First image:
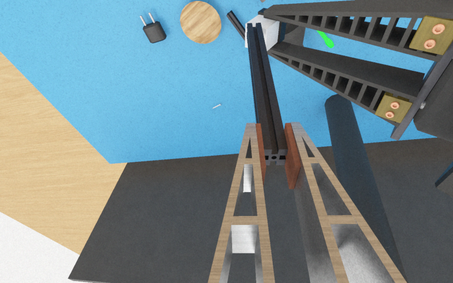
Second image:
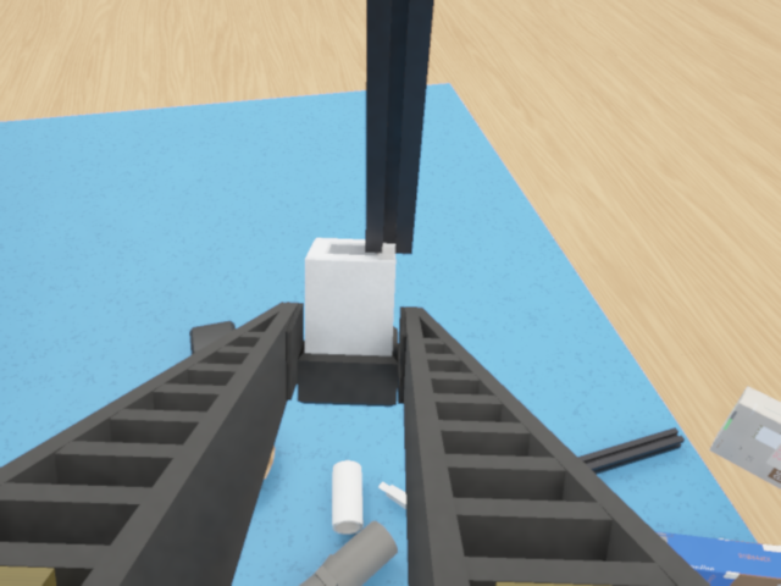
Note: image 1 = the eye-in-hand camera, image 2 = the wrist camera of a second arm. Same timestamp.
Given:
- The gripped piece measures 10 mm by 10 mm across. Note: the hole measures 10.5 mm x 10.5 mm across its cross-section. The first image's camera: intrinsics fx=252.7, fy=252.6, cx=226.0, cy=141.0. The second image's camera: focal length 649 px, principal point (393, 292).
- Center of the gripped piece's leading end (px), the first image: (253, 29)
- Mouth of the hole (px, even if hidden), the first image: (255, 38)
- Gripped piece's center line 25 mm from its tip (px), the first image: (256, 45)
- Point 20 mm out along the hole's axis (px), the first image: (241, 49)
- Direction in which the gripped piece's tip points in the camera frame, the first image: [0.01, -0.73, 0.69]
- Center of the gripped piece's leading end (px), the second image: (389, 236)
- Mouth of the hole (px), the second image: (353, 248)
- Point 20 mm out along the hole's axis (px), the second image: (355, 155)
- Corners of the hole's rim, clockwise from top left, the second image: (331, 242), (377, 244), (376, 255), (326, 253)
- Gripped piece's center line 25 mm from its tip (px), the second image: (393, 143)
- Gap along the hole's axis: 3.0 mm
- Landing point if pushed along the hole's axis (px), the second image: (388, 249)
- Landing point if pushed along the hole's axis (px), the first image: (255, 28)
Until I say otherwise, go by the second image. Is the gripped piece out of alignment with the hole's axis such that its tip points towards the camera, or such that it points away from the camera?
Away
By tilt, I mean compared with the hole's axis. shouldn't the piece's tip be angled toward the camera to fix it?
yes
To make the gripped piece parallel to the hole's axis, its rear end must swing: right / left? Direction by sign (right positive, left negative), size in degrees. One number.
0.6
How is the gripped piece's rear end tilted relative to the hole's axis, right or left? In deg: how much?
0.6° left
